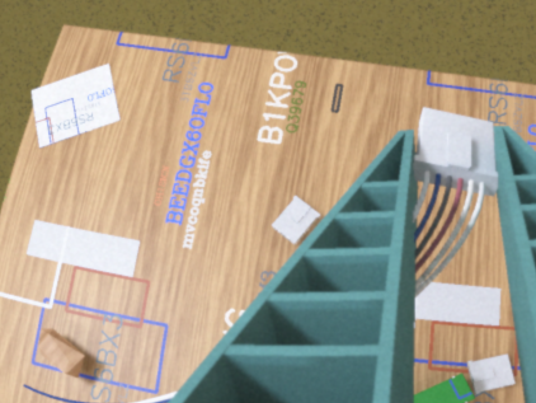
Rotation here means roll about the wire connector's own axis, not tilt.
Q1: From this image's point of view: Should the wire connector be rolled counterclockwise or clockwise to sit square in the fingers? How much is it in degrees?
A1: Counterclockwise, 16 degrees
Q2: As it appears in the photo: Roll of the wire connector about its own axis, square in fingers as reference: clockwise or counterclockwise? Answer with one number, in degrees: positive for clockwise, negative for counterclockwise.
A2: +16
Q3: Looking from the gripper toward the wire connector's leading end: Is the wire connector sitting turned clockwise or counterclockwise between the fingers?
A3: Clockwise
